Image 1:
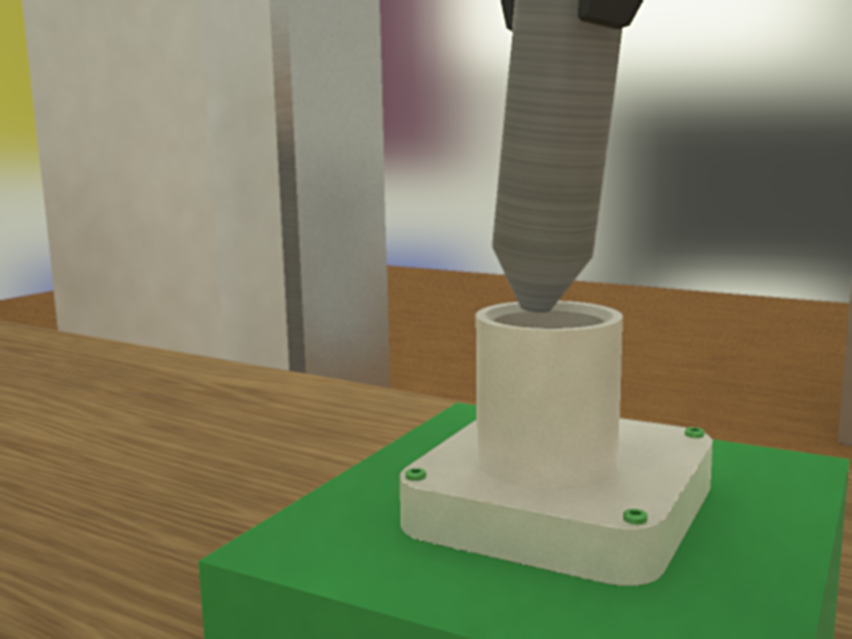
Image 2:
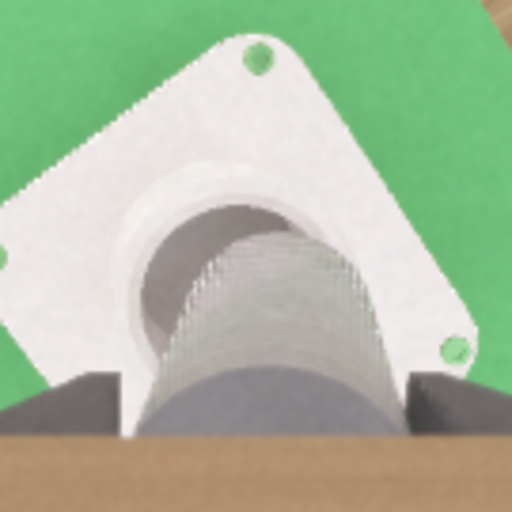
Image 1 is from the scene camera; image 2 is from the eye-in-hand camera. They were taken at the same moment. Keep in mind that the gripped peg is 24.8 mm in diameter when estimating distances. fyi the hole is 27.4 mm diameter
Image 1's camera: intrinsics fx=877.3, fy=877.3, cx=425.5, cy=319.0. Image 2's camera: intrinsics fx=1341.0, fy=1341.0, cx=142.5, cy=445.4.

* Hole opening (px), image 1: [548, 314]
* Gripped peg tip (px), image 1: [535, 308]
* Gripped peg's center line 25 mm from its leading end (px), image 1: [546, 209]
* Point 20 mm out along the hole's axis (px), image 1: [549, 232]
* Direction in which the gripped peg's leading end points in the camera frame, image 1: [-0.07, 0.95, 0.31]
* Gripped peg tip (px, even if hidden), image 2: [279, 305]
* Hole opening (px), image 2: [237, 304]
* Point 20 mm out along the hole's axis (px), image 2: [252, 330]
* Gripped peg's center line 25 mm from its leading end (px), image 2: [277, 345]
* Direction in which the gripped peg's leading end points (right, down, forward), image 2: [0.11, -0.29, 0.95]
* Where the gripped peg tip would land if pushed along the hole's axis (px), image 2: [278, 304]
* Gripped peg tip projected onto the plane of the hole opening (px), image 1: [535, 310]

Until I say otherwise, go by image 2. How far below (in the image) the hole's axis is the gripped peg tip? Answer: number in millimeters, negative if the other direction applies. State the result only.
0

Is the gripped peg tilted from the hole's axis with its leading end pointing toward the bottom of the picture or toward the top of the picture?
Up

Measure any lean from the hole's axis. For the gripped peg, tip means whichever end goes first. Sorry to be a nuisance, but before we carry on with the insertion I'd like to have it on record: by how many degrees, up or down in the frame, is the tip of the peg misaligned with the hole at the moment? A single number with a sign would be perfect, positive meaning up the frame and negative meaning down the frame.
+2.0°

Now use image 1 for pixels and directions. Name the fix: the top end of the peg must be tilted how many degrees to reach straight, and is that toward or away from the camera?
5.1 degrees away from the camera

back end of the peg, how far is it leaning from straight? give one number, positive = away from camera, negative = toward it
-5.1°

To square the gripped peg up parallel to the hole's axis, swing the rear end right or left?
Left

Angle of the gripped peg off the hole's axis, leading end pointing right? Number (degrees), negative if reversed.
-5.8

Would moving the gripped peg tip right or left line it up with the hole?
Right
